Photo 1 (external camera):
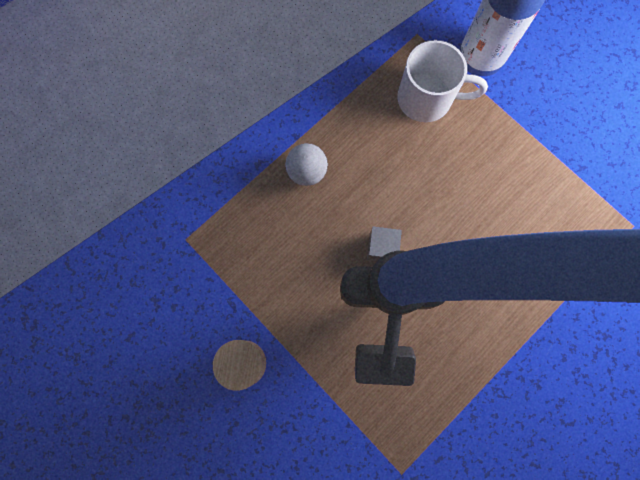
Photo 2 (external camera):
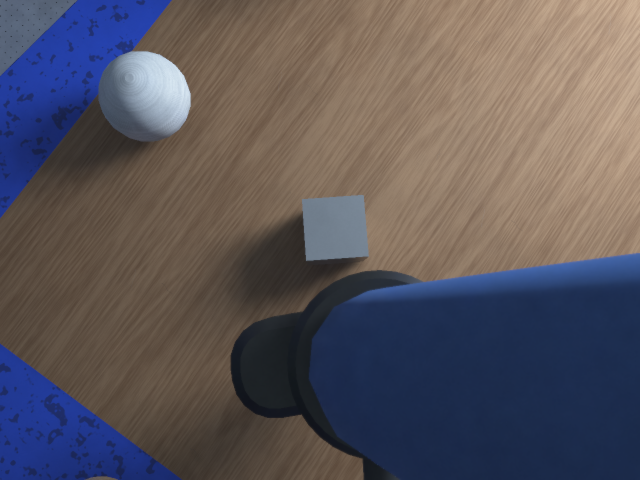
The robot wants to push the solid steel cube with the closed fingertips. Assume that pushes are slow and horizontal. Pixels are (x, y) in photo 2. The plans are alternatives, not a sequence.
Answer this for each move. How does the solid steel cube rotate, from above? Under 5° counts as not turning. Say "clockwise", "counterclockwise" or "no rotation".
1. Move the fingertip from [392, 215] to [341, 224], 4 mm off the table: counterclockwise
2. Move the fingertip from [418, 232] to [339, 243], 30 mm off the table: clockwise
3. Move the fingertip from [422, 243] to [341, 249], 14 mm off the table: clockwise
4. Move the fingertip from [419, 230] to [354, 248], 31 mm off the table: clockwise
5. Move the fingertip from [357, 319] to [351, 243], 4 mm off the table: counterclockwise
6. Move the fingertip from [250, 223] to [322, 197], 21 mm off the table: clockwise
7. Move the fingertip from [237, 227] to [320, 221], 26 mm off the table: clockwise
